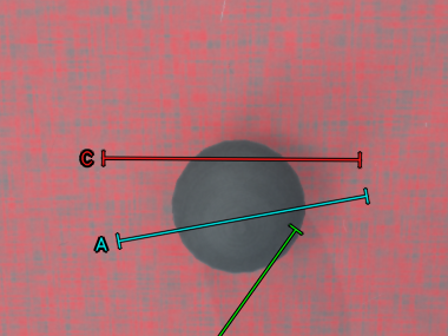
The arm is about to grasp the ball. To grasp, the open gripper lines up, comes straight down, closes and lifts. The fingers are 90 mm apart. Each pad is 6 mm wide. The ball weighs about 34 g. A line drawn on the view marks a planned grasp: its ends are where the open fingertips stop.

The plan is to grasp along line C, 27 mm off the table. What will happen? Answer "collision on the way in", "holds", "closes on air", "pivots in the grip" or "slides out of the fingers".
slides out of the fingers
